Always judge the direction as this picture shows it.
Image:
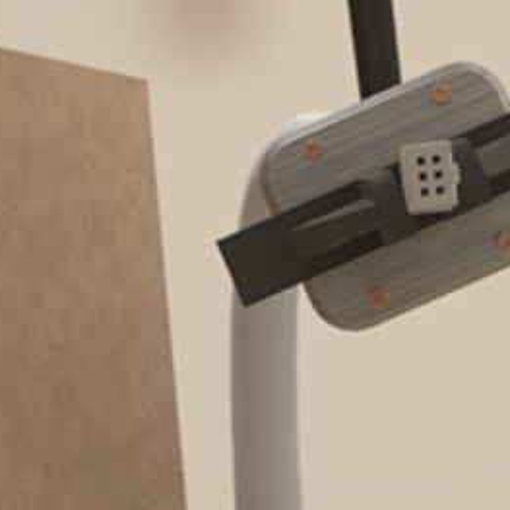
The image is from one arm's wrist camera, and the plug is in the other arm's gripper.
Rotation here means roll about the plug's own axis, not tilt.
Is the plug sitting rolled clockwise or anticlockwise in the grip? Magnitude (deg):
clockwise, 17°
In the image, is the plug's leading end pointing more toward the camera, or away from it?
toward
